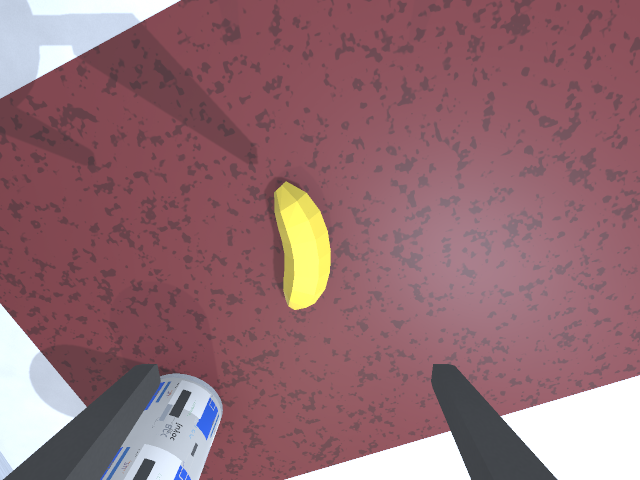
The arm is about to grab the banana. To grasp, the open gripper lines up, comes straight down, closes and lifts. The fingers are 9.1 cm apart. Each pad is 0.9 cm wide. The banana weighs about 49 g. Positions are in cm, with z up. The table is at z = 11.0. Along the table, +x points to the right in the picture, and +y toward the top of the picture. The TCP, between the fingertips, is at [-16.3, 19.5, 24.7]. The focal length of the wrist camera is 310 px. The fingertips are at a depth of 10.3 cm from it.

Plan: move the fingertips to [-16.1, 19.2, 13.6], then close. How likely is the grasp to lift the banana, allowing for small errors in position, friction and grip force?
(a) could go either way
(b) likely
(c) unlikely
a

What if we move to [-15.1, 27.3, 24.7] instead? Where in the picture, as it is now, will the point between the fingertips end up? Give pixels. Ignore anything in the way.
[332, 125]

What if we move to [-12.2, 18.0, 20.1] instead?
[386, 330]

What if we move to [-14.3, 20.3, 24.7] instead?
[354, 355]

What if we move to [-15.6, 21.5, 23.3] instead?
[314, 297]

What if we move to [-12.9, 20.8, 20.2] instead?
[376, 279]

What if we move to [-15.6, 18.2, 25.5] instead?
[315, 423]
